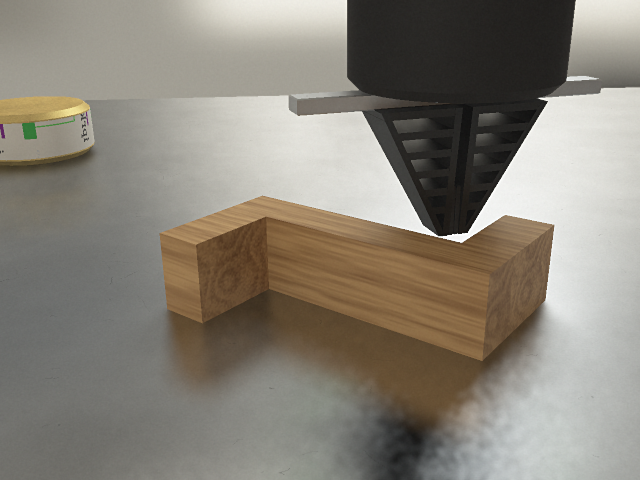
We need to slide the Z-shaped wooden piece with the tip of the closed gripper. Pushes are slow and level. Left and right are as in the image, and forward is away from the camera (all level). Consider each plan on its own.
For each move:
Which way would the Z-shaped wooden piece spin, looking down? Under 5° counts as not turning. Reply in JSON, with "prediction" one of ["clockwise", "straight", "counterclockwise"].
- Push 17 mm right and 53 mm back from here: {"prediction": "clockwise"}
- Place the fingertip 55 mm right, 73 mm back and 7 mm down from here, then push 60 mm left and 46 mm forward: {"prediction": "counterclockwise"}
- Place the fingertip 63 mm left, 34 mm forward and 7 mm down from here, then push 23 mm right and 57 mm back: {"prediction": "counterclockwise"}
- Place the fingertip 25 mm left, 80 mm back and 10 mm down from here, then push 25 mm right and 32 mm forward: {"prediction": "counterclockwise"}
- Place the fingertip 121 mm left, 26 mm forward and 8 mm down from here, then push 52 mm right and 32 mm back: {"prediction": "straight"}
